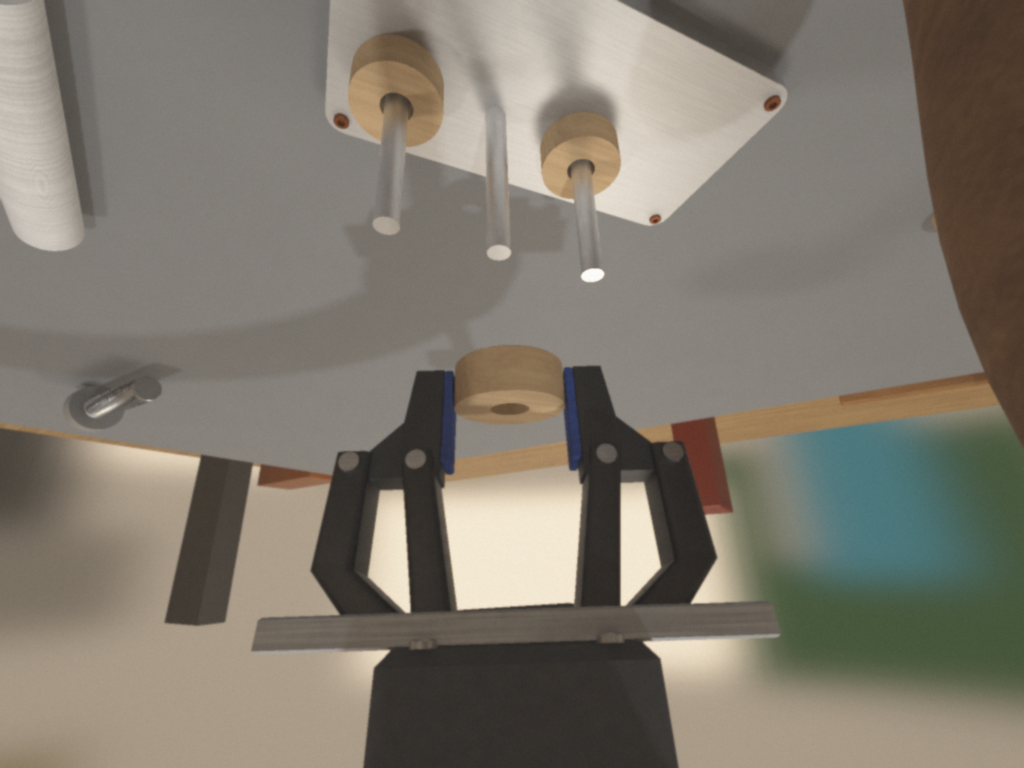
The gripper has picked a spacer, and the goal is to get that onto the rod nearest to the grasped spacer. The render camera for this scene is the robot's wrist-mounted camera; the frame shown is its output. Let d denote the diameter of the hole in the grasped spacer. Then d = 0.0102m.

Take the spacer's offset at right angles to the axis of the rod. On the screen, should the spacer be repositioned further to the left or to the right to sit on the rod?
It should be repositioned further to the left.
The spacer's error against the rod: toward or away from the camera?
Toward
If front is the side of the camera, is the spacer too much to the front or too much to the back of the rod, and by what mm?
Too much to the front, 0.9 mm.
